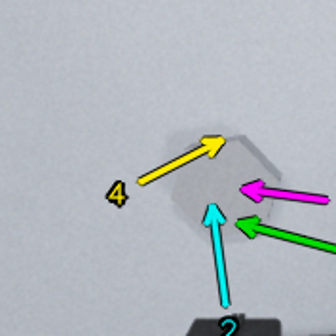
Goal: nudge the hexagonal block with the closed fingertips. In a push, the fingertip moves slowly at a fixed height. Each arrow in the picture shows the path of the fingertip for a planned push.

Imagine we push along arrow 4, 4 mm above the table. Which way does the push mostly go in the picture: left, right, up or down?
right

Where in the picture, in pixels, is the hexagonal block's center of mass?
[227, 186]

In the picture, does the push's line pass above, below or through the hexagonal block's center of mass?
Above it

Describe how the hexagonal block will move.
It slides, and turns clockwise by about 25° (seen from above).
